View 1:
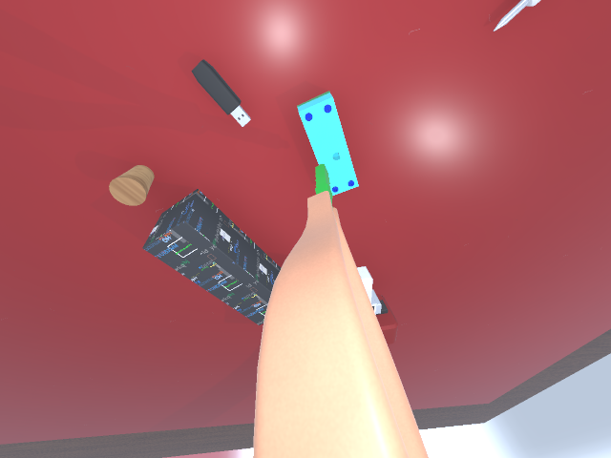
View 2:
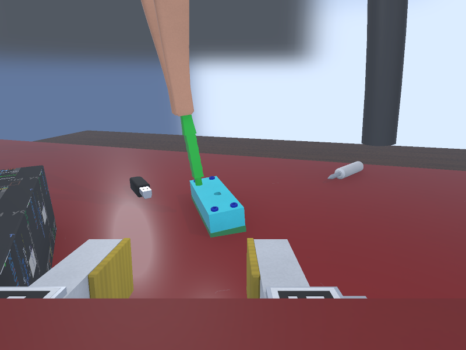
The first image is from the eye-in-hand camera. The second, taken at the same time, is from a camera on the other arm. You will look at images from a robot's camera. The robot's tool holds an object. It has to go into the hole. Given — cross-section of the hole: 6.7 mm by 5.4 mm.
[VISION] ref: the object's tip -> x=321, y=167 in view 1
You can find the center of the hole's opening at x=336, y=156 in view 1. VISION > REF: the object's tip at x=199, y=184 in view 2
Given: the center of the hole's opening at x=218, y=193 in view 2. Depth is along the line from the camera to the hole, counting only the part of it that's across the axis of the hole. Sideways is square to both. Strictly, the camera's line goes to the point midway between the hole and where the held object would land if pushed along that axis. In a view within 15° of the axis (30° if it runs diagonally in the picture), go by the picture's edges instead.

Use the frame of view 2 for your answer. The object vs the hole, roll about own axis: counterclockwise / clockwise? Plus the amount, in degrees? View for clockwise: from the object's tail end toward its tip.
Unclear from this view: somewhere between 9 degrees clockwise and 23 degrees counterclockwise. A closer look or another angle would help.

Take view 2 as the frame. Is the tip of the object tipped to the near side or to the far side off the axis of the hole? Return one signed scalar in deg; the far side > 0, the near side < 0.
-3

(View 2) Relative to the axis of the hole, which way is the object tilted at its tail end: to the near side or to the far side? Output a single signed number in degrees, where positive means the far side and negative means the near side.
3

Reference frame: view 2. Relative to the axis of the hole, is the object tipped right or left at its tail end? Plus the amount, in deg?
4 degrees left

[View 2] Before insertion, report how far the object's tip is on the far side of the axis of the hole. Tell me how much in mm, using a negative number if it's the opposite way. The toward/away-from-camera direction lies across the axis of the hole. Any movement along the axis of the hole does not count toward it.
-1.7

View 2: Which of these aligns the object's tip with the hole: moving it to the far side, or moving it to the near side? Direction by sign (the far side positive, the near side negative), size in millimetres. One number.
1.7
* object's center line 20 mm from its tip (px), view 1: x=322, y=178
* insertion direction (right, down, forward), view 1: [-0.07, -0.63, 0.77]
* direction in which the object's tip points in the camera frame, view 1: [0.02, -0.60, 0.80]
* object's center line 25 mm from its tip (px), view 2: x=193, y=152
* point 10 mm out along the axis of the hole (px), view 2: x=216, y=181
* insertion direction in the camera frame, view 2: [0.07, 0.94, 0.33]
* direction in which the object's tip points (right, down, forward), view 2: [0.16, 0.95, 0.28]
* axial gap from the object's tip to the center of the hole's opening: 9.7 mm
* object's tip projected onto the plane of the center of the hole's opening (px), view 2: x=200, y=196
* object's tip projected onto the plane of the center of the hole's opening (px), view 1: x=320, y=161

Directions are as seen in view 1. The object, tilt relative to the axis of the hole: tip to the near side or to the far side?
far side
